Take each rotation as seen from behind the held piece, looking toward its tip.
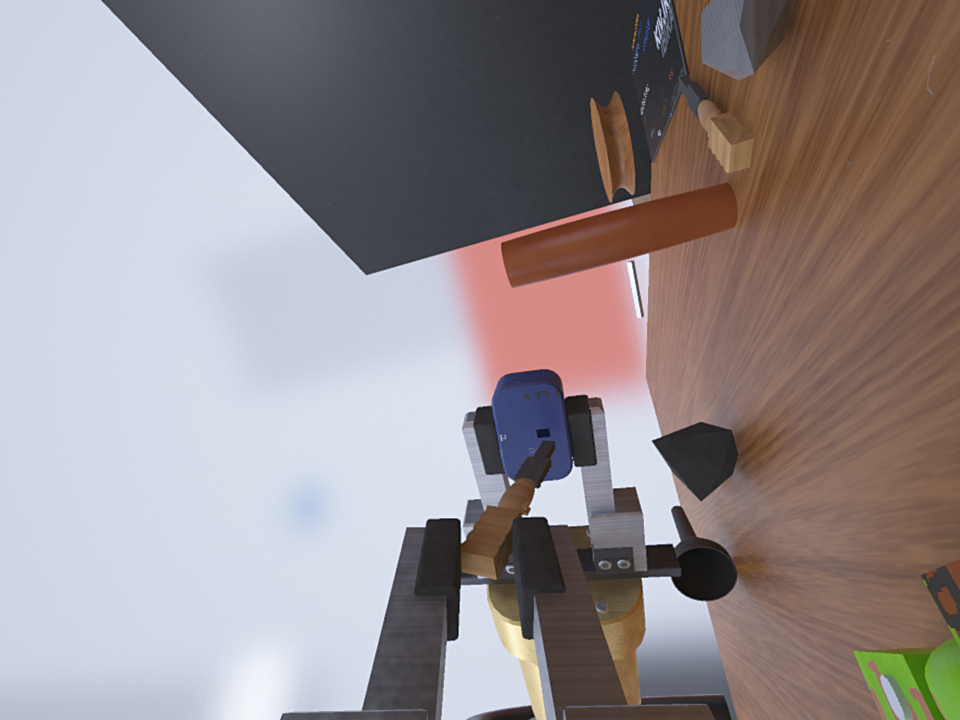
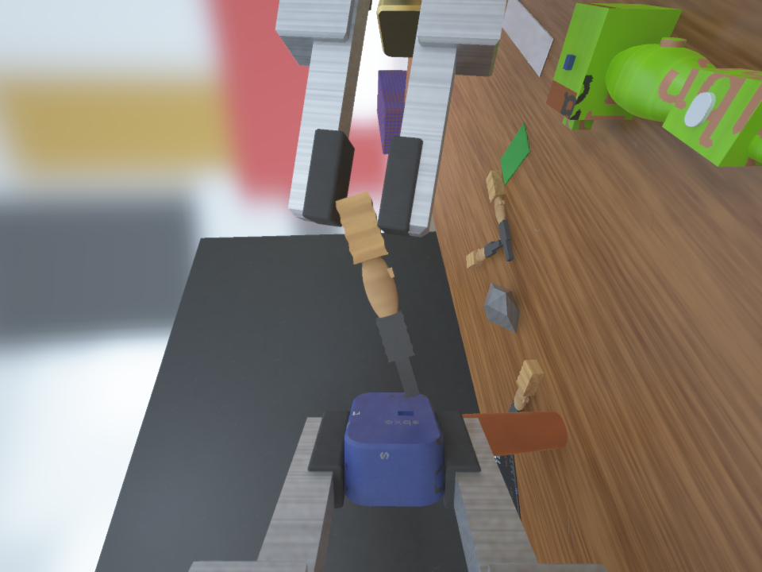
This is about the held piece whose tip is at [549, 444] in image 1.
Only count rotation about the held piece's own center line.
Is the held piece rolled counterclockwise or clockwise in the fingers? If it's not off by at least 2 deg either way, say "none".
Counterclockwise

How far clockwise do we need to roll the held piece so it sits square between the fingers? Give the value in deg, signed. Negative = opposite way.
9
